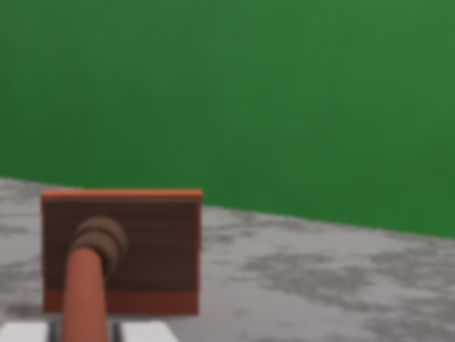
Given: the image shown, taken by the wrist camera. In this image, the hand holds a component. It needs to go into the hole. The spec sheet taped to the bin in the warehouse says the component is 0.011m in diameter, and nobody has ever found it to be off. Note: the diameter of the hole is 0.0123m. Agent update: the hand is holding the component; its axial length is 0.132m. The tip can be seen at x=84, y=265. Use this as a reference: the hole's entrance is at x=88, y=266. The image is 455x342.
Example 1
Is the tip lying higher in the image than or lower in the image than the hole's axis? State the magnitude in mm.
Higher, 4.1 mm
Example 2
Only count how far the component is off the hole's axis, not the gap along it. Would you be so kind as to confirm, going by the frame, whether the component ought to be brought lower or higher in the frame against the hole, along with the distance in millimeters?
Lower, 4.1 mm
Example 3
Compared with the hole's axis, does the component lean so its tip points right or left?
Left
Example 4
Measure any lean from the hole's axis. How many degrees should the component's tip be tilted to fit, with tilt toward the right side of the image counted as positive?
6°
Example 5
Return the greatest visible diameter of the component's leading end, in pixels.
34 px
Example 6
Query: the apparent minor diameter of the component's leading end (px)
33 px
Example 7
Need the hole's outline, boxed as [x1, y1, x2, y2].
[71, 248, 106, 284]
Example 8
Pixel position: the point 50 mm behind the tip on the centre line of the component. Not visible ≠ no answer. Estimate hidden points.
x=84, y=301
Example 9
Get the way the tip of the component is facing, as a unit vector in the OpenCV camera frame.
[0.02, -0.26, 0.97]
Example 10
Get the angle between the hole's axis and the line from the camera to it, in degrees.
13°
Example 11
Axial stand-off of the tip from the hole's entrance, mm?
Unclear from nearly end-on: roughly 14 to 47 mm. A side view would settle it.
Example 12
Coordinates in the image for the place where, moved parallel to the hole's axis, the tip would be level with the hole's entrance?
x=89, y=254
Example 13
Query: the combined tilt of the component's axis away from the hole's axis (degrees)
6°
